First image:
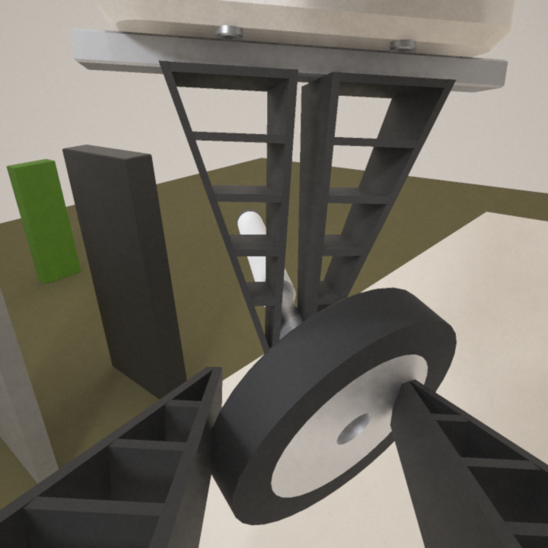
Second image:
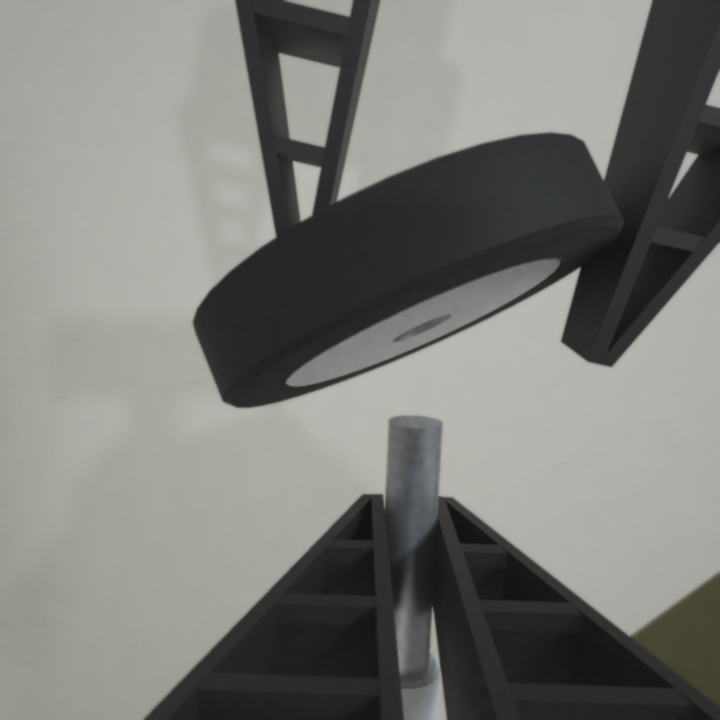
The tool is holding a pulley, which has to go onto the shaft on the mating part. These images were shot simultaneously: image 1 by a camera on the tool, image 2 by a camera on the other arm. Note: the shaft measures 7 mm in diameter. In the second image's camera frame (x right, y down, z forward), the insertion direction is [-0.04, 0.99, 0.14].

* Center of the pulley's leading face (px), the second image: (422, 328)

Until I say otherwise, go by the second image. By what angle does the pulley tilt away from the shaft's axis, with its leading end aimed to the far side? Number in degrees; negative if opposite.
-13

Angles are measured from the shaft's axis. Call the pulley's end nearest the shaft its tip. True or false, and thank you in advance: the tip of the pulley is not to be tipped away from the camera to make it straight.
False
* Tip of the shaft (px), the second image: (415, 421)
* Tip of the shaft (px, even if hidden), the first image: (305, 366)

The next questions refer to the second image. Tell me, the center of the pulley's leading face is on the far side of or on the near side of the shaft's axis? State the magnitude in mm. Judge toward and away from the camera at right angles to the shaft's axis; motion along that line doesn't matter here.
3.0 mm to the near side

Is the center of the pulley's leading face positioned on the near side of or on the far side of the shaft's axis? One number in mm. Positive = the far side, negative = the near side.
-3.0

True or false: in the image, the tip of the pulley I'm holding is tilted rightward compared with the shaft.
True

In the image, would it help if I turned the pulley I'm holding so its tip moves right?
No
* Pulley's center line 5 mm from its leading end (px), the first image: (337, 409)
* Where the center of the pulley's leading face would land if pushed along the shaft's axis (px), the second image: (417, 427)
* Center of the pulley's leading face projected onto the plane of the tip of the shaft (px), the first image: (307, 354)
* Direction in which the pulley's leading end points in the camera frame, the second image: [0.39, 0.91, -0.12]

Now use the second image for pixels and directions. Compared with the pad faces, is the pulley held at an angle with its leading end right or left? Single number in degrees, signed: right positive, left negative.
+35
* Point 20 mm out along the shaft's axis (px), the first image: (330, 430)
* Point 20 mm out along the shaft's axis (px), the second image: (423, 266)
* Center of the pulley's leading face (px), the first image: (321, 390)
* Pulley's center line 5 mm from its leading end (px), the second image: (405, 291)

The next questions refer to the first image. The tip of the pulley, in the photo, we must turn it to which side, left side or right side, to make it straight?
right

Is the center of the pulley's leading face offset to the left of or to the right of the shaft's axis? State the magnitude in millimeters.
1.3 mm right

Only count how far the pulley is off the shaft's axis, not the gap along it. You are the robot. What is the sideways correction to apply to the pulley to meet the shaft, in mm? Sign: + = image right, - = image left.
-1.3 mm
